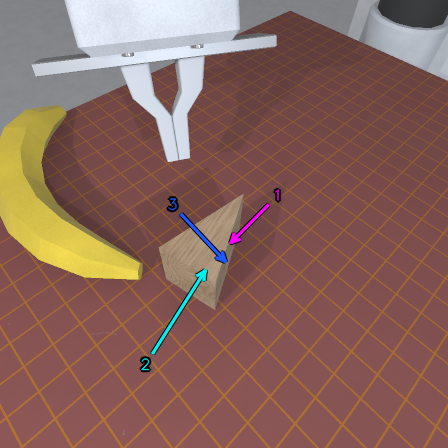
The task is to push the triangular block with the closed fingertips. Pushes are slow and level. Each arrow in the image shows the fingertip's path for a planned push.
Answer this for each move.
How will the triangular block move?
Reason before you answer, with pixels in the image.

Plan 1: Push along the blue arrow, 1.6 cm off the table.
Center of mass: [207, 255]
Path: [181, 214] to [224, 261]
Looking along the push, its line passes 0.6 cm left of the center of mass.
Pushing on the left turns it clockwise.
Answer: It slides, and turns clockwise by about 35° (seen from above).
